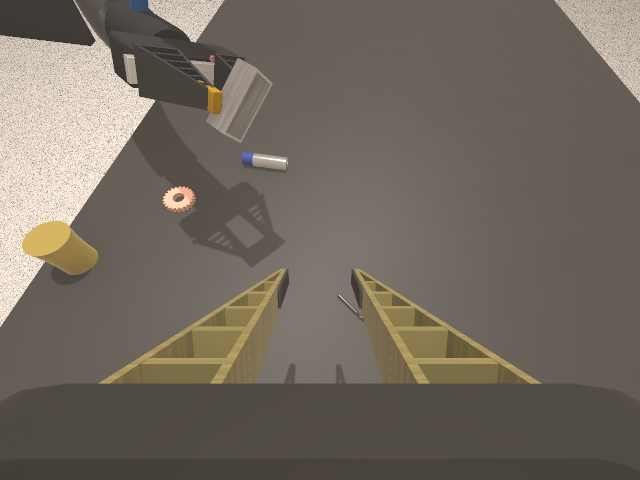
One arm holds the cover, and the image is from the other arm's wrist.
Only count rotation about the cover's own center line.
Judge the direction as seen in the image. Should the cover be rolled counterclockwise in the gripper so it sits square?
yes
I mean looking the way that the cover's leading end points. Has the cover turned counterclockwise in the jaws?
yes
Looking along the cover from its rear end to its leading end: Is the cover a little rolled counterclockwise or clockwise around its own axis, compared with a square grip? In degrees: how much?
28.8 degrees counterclockwise
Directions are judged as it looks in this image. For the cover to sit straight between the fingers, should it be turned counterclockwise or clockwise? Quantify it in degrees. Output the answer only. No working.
28.8 degrees counterclockwise
